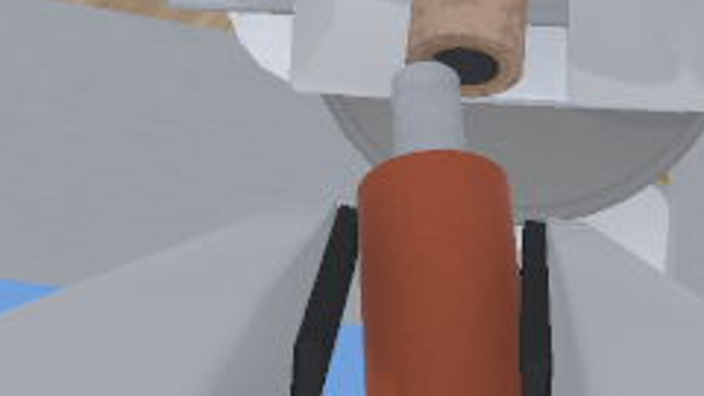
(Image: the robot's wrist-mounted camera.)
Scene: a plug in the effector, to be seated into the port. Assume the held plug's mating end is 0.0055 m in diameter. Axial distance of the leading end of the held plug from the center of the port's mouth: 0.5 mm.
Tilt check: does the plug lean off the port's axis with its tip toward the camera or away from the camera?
away
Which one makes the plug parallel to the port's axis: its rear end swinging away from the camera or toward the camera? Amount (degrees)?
away, 4 degrees
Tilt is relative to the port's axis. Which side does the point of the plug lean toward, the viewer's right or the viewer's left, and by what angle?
The viewer's left, 8°
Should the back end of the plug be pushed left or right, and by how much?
Left, 8°
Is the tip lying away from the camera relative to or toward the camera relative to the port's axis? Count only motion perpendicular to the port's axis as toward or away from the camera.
away
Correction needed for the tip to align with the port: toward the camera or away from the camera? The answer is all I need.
toward
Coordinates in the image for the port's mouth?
[464, 66]
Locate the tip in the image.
[424, 73]
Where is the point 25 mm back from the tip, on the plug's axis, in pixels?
[446, 362]
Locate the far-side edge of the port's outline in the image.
[462, 85]
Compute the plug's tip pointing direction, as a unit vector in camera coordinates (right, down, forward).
[-0.08, -0.71, 0.70]
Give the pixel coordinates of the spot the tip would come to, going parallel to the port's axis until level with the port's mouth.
[424, 68]
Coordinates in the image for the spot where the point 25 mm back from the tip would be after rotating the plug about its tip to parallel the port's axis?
[394, 371]
